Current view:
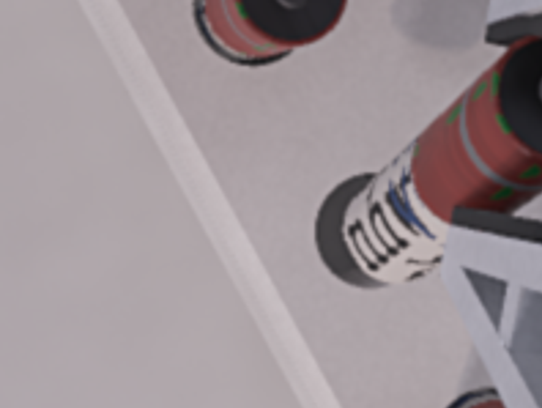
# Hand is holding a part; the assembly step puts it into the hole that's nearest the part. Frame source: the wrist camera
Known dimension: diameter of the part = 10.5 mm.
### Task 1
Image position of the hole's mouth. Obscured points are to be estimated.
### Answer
(372, 230)

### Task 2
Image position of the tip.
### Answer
(394, 232)

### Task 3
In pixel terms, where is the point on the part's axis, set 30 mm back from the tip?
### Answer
(496, 148)

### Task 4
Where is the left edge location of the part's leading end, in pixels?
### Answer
(345, 232)

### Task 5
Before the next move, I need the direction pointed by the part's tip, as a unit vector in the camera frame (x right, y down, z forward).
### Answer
[-0.36, 0.29, 0.89]

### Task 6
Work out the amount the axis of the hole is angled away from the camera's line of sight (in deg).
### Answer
13 degrees

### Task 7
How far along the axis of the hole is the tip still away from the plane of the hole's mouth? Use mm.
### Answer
Hard to tell when looking along the axis: roughly 6 to 25 mm. A side view would settle it.

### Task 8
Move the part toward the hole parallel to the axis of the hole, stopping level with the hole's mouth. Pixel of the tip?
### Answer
(367, 225)

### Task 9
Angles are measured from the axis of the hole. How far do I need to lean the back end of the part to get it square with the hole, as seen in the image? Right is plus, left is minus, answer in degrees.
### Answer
-3°

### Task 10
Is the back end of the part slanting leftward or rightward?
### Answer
It slants rightward.

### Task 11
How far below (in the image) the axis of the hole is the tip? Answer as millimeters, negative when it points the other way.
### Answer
-1

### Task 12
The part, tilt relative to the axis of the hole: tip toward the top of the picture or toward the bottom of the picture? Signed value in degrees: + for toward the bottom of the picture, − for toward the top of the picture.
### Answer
17

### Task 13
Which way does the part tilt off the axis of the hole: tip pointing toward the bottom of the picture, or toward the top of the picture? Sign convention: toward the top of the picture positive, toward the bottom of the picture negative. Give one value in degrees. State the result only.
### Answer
-17
